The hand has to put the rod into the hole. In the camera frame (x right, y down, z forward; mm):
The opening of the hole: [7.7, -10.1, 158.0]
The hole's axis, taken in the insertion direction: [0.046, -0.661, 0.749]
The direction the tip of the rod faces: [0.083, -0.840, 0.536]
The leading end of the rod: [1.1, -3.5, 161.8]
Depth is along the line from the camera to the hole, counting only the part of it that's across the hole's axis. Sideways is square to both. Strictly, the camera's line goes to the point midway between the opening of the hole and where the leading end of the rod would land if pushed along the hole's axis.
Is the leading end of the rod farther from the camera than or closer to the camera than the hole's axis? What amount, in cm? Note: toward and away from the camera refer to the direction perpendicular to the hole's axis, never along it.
Farther, 0.75 cm
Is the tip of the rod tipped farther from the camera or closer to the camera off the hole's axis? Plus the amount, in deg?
Closer, 16°
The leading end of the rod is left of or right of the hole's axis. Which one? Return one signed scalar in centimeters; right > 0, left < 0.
-0.64
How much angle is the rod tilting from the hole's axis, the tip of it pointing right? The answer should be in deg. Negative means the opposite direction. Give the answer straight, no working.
2
